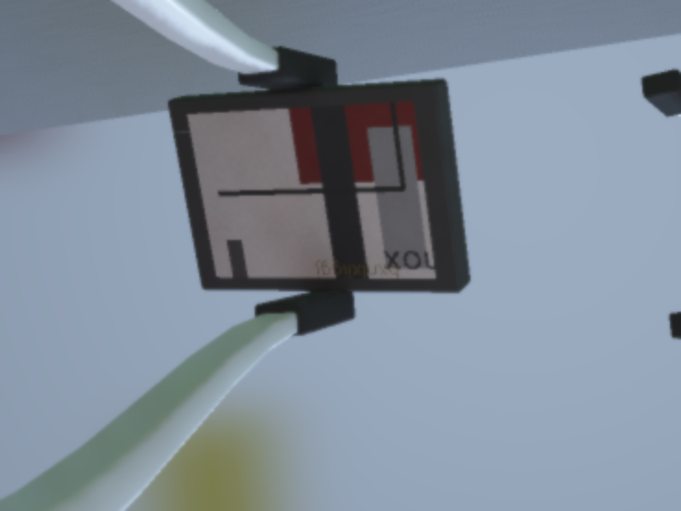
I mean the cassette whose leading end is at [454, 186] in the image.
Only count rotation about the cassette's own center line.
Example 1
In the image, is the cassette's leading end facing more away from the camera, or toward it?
Toward
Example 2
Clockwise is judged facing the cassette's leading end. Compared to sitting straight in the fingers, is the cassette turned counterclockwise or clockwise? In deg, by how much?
Counterclockwise, 14 deg
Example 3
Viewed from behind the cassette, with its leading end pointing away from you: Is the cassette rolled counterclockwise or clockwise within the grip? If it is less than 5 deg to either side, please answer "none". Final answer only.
Clockwise
